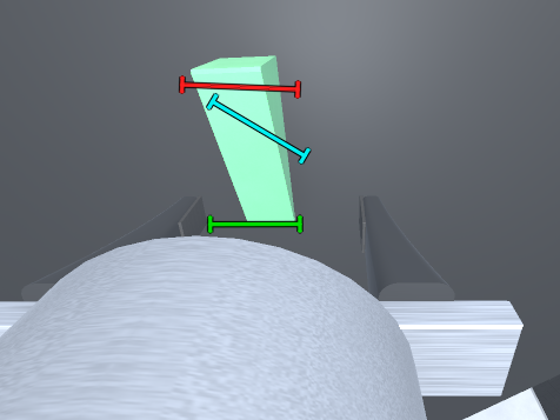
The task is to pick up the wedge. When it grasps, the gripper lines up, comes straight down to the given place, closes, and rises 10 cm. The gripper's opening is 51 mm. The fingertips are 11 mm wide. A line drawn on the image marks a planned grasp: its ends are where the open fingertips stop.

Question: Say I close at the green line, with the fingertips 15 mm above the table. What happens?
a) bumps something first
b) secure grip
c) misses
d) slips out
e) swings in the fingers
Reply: c
